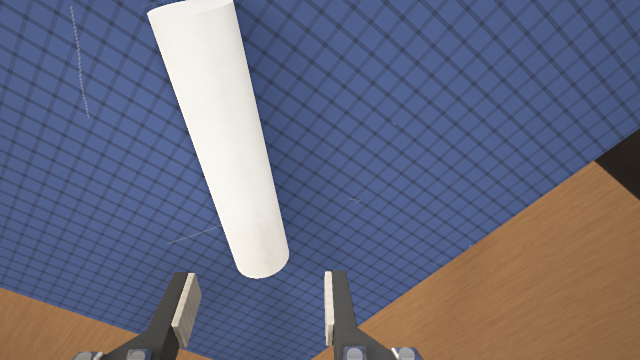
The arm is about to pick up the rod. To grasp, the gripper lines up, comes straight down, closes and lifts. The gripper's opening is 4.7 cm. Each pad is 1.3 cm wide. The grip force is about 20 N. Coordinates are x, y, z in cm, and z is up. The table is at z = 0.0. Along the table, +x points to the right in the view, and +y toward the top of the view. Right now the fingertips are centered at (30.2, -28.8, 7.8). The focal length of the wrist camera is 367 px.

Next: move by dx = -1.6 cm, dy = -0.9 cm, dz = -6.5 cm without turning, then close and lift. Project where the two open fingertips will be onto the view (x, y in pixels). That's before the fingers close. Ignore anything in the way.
(202, 196) and (291, 195)

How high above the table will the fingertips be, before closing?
1.3 cm

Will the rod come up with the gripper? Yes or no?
Yes

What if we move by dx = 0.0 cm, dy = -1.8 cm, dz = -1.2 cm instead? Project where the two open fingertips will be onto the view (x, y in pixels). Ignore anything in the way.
(213, 288) and (323, 287)

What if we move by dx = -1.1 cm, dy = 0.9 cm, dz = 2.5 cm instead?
(137, 334) and (291, 332)

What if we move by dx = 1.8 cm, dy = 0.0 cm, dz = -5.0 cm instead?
(262, 199) and (359, 198)

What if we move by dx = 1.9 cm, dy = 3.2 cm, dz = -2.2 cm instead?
(248, 180) and (374, 180)

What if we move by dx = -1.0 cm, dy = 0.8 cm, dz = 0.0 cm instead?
(166, 269) and (297, 268)

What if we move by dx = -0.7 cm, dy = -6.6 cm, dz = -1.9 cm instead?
(218, 335) and (308, 333)
